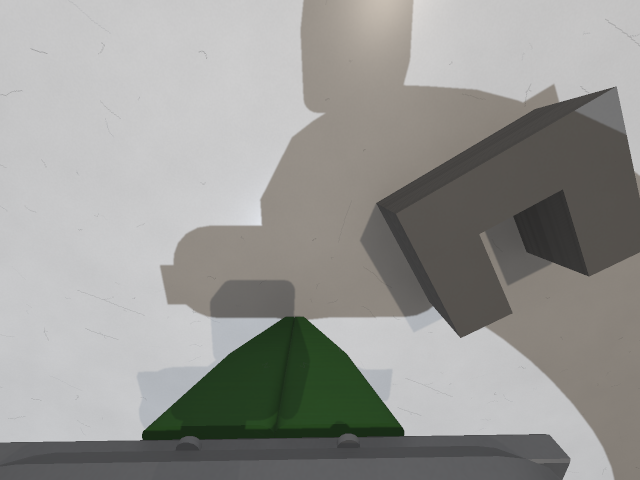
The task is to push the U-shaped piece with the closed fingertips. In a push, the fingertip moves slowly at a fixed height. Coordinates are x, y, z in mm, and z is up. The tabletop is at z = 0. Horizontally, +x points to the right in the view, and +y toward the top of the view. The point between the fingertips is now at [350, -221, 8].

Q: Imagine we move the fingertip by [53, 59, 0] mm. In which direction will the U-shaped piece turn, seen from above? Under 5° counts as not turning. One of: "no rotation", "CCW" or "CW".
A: CW
